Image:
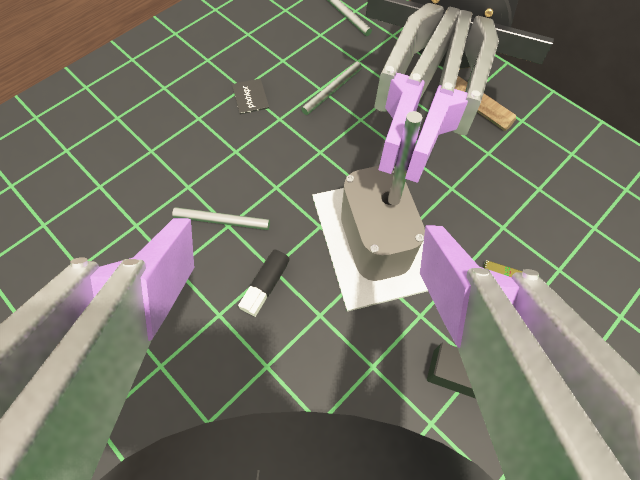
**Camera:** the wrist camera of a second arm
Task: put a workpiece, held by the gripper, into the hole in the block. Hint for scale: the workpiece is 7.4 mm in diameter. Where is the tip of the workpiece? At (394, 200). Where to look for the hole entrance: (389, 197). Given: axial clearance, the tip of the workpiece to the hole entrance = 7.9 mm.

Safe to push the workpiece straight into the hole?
No. Tilt the workpiece's top 3.4° to the near side, pivoting on its lower end. Shift the workpiece 3.0 mm left and 5.8 mm to the far side. Then slide it straight in.

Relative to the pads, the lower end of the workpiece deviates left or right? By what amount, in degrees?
1.8° right
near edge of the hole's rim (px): (387, 204)
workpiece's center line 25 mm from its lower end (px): (400, 173)
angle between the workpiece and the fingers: 92.5°
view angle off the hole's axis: 32.9°
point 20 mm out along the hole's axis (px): (394, 179)
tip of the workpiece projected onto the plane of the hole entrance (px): (392, 206)
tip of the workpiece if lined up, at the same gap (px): (391, 190)
